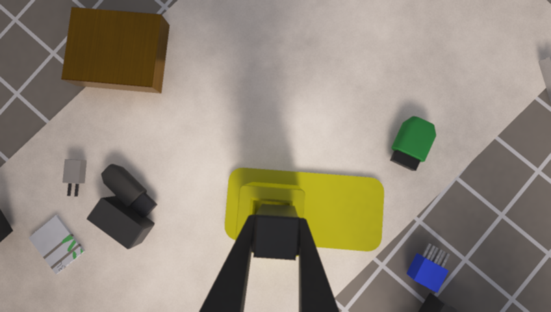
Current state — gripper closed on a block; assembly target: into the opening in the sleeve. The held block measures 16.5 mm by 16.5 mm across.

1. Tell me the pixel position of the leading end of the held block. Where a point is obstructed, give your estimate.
[277, 220]
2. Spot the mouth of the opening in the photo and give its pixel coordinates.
[269, 220]
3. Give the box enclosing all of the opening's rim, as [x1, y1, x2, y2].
[249, 200, 289, 241]
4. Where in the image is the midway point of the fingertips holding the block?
[277, 220]
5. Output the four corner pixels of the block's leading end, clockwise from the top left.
[263, 205], [292, 207], [291, 236], [261, 234]
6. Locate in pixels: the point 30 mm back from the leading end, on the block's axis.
[276, 235]
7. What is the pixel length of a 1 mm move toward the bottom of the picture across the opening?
2.0
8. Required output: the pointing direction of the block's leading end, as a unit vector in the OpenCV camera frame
[0.03, 0.04, 1.00]
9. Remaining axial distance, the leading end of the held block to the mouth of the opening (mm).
Can't tell exactly from nearly end-on: roughly 0 to 5 mm. A side view would help.
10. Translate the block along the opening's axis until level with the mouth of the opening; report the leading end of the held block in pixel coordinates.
[277, 220]
